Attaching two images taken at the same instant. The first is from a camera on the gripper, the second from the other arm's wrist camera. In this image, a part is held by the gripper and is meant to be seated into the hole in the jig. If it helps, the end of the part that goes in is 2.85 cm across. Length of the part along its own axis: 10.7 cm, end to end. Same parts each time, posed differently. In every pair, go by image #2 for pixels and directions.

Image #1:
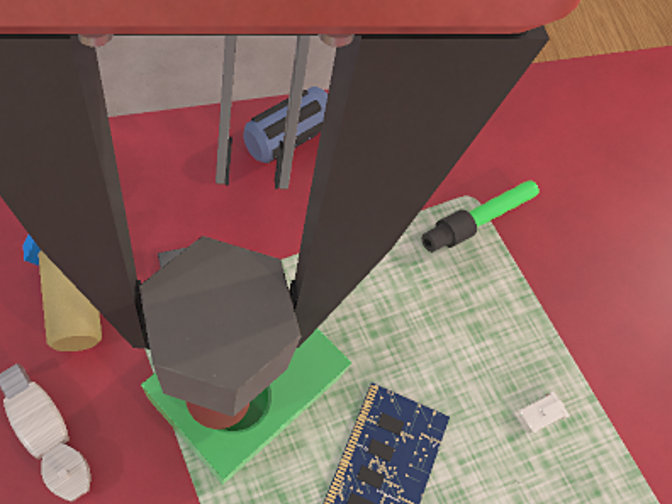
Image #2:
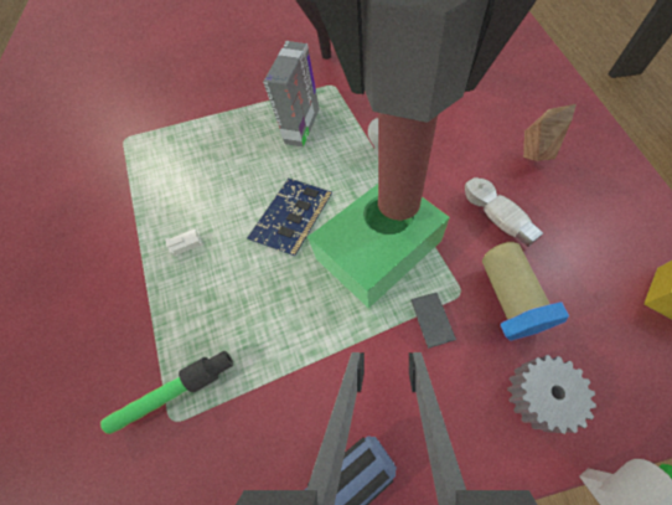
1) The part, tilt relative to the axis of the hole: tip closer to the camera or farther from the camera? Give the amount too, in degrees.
0°
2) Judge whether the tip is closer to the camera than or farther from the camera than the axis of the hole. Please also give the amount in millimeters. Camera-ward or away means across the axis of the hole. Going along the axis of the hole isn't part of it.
farther, 4 mm

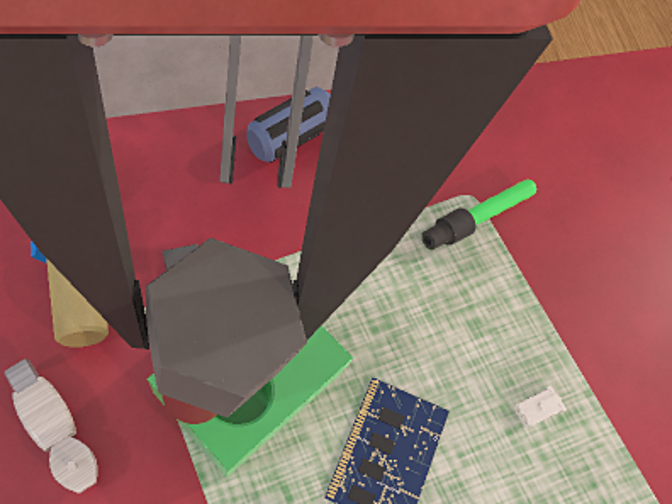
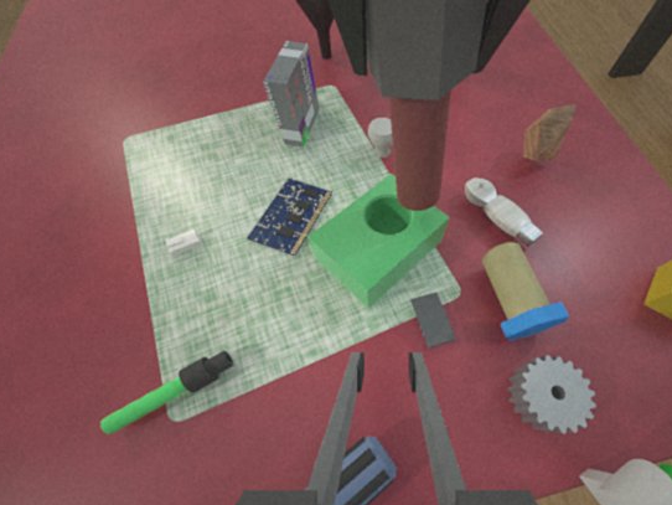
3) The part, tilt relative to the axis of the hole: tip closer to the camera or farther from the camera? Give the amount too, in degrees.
0°
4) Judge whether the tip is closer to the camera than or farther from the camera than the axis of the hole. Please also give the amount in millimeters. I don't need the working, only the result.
farther, 8 mm
